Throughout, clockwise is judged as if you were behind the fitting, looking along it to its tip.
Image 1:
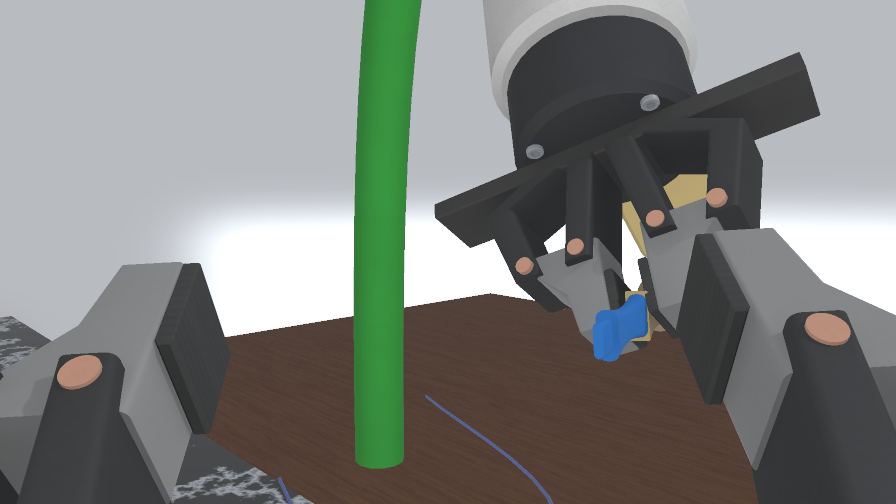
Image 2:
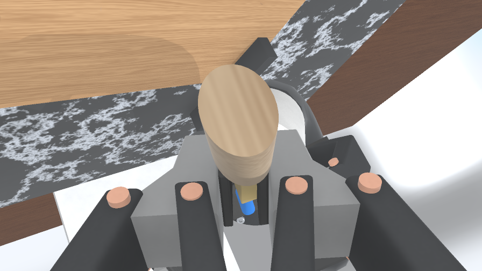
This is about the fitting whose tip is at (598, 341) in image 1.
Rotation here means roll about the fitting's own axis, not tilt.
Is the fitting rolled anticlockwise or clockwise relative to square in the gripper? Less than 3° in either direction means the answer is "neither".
anticlockwise
